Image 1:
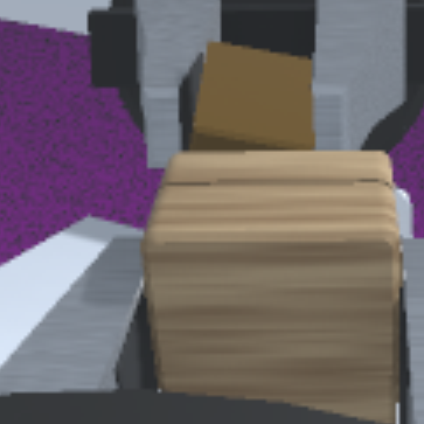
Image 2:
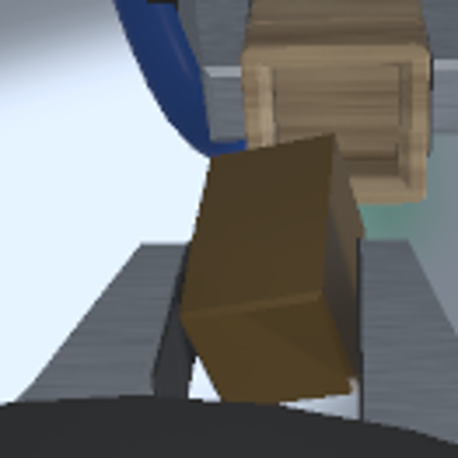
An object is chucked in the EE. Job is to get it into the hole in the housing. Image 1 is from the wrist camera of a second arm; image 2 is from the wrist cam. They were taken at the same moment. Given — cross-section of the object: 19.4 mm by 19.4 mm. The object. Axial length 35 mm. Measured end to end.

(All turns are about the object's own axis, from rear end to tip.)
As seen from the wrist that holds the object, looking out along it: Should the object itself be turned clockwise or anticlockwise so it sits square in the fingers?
clockwise
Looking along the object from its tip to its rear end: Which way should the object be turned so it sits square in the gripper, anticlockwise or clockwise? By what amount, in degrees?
anticlockwise, 13°
